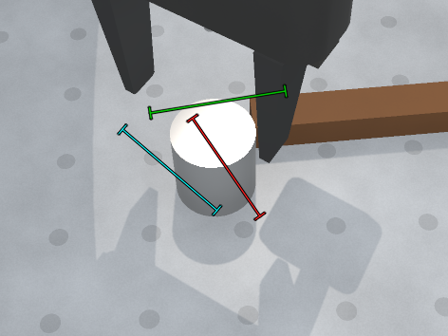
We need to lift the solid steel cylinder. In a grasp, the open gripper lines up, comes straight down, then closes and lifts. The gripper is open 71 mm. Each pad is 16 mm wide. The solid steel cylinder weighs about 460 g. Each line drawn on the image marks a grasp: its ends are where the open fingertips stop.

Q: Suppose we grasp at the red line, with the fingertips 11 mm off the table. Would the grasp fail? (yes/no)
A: no
